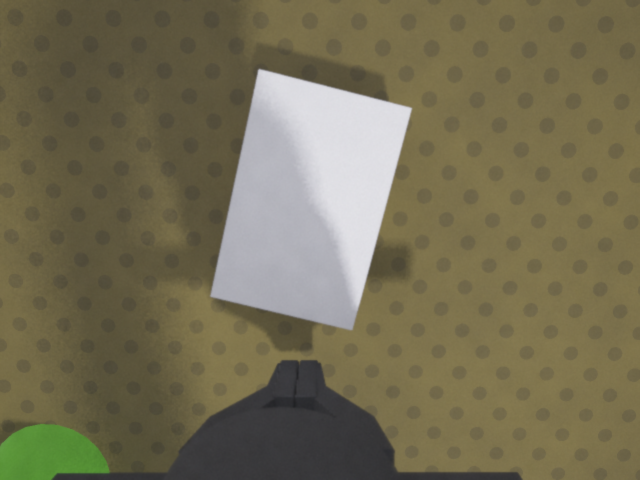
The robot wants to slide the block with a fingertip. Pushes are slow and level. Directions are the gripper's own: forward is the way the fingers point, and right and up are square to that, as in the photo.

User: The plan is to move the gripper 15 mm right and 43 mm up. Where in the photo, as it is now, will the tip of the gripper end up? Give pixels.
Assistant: [334, 289]

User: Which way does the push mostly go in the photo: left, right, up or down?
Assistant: up

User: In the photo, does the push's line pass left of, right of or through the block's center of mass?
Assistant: Right of it

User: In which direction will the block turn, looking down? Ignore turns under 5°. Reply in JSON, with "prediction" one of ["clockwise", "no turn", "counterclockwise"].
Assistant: {"prediction": "counterclockwise"}

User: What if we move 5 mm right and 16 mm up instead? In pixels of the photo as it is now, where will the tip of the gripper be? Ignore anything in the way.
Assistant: [311, 350]
